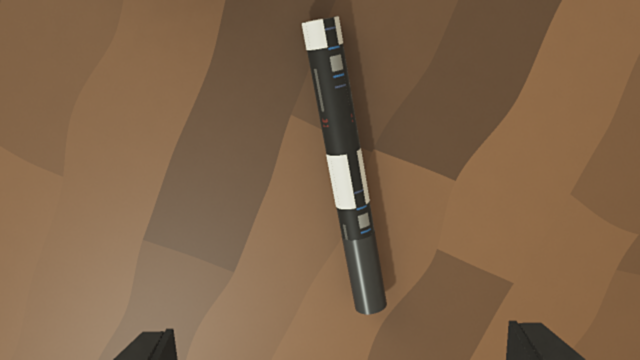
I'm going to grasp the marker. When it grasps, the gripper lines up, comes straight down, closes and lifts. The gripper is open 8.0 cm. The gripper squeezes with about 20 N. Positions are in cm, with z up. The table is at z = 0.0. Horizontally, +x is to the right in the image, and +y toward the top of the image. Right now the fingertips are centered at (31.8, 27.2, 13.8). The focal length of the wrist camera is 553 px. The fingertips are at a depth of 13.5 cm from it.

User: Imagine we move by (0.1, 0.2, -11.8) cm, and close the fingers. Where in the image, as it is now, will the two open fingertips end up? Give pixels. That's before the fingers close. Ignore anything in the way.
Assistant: (247, 190) and (427, 185)

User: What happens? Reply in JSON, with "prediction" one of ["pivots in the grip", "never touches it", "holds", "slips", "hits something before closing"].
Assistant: {"prediction": "never touches it"}
